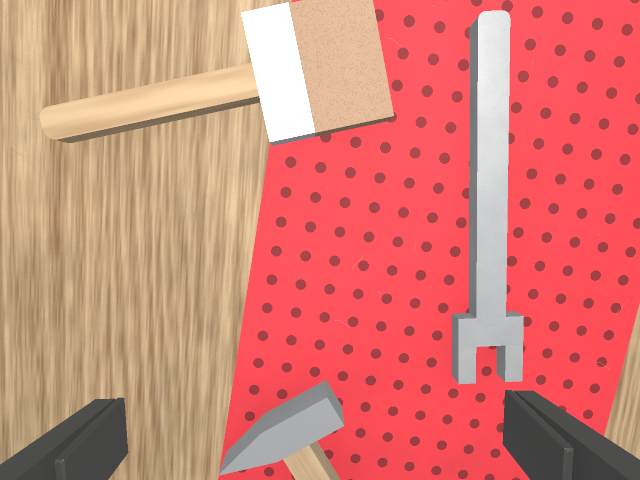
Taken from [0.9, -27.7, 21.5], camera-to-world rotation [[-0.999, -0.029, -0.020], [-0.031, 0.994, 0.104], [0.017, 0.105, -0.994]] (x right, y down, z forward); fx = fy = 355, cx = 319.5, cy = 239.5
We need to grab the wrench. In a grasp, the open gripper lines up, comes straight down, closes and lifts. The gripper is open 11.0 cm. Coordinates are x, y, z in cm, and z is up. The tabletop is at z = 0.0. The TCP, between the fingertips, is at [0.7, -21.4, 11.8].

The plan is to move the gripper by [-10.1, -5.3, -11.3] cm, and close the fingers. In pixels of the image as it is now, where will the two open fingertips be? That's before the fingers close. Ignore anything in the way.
[395, 226] and [577, 224]

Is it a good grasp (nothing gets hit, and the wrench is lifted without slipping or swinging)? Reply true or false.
true
